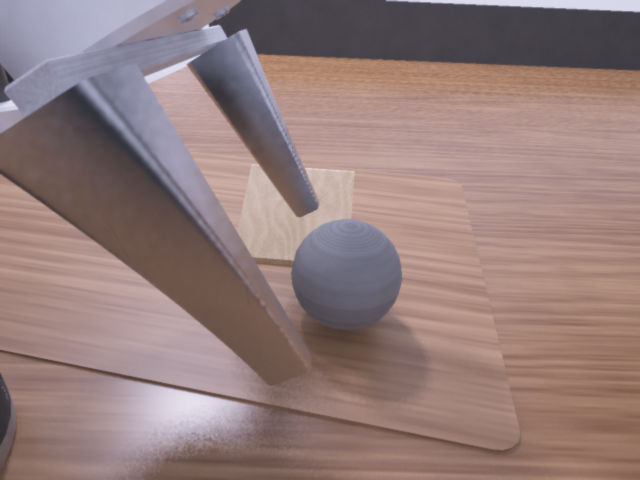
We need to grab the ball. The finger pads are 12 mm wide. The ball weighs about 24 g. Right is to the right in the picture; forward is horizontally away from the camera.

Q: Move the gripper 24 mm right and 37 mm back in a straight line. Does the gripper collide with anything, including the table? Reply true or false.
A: true
